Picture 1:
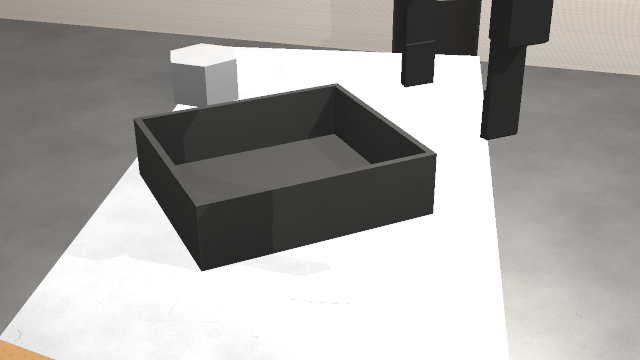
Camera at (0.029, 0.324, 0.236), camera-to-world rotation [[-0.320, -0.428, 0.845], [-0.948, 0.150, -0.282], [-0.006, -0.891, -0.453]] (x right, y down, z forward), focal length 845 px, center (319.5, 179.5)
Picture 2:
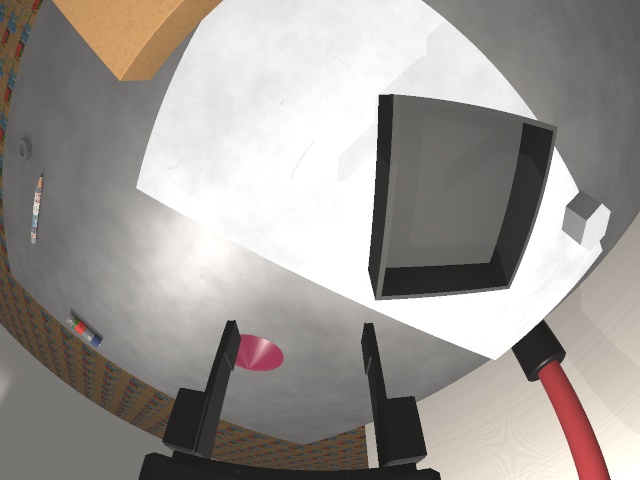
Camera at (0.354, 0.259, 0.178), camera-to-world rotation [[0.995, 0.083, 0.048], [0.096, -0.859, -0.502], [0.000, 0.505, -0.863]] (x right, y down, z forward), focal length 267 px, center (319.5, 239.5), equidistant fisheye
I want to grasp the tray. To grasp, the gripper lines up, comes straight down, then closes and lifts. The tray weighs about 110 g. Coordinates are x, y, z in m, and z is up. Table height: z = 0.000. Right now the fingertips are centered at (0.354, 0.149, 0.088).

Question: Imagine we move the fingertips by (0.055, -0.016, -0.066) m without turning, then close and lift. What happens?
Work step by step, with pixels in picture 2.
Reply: Open fingertips: (332, 283) and (415, 282)
Their height above the table: 0.022 m
Way in: a finger hits the tray at (420, 297).
Answer: A finger hits the tray on the way in.

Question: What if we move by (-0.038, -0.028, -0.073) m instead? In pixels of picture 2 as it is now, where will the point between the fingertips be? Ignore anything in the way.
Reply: (256, 280)

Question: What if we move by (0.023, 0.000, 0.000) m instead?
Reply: (343, 335)
